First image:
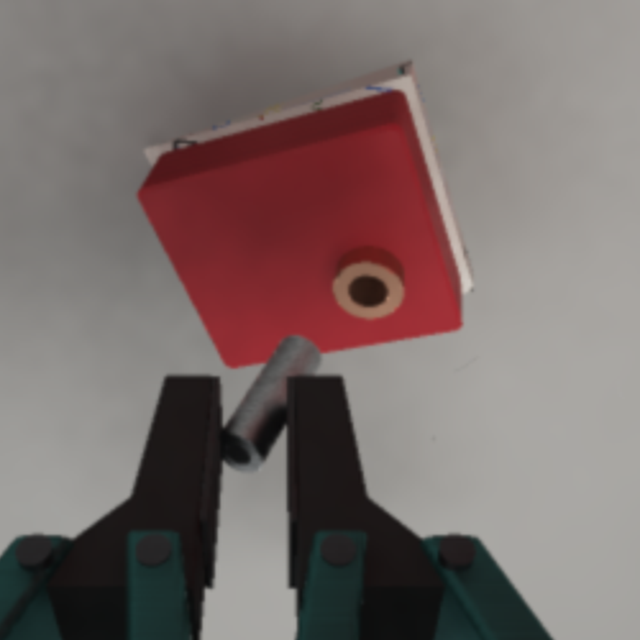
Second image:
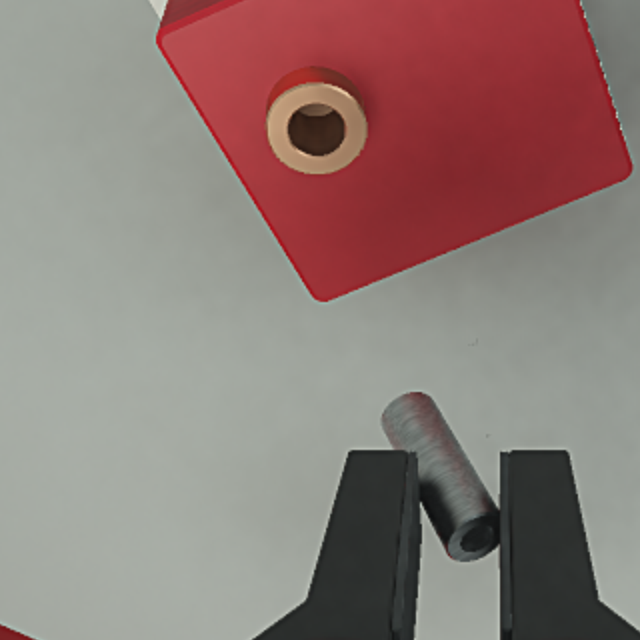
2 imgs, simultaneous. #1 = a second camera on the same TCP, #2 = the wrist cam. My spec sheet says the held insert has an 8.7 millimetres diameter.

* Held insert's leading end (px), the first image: (300, 353)
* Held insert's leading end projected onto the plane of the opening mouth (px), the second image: (383, 239)
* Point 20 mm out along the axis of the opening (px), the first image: (361, 344)
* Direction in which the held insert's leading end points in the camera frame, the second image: [-0.40, -0.53, 0.74]
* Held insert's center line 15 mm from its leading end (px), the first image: (266, 408)
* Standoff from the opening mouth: 50 mm
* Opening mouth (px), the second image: (316, 131)
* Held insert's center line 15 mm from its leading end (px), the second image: (445, 482)
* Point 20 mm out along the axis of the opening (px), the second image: (319, 185)
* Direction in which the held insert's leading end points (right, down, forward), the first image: [0.40, -0.53, 0.74]
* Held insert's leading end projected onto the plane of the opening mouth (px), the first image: (330, 210)

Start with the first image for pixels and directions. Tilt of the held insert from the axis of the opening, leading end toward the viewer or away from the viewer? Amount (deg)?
1° toward
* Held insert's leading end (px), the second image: (408, 415)
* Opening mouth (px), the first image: (367, 292)

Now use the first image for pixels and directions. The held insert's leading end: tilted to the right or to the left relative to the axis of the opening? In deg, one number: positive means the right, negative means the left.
15

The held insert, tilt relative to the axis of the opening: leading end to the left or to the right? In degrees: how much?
15° right
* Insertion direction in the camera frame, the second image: [-0.16, -0.57, 0.80]

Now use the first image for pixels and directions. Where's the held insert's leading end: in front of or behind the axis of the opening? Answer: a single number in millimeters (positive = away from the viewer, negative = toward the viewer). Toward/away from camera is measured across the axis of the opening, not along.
-22
